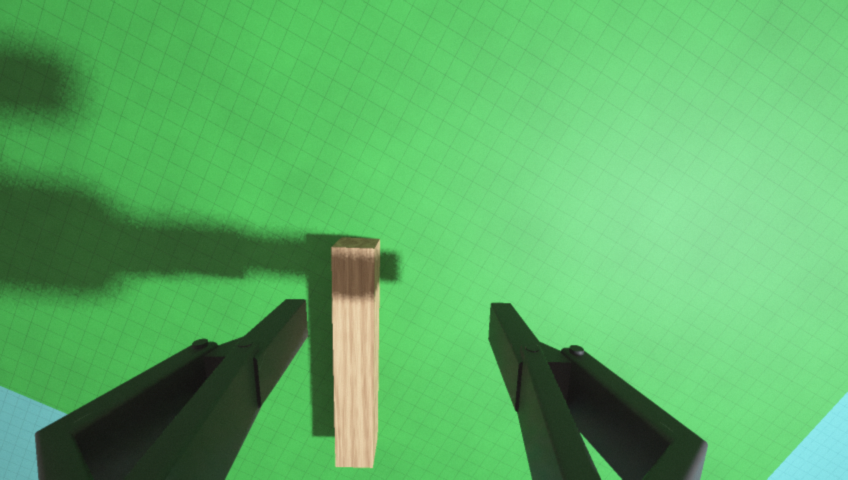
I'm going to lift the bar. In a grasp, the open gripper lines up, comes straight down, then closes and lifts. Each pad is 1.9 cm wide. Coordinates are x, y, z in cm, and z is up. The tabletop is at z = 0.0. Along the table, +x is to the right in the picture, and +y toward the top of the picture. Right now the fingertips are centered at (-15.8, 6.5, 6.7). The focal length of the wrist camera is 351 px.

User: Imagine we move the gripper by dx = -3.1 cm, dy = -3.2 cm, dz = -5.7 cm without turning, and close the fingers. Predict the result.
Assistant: It's held firmly, and lifts cleanly.

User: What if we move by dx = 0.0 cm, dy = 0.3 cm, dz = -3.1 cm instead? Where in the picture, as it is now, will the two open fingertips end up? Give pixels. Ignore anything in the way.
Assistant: (324, 288) and (479, 291)

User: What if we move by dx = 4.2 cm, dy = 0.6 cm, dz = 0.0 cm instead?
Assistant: (397, 305) and (580, 308)
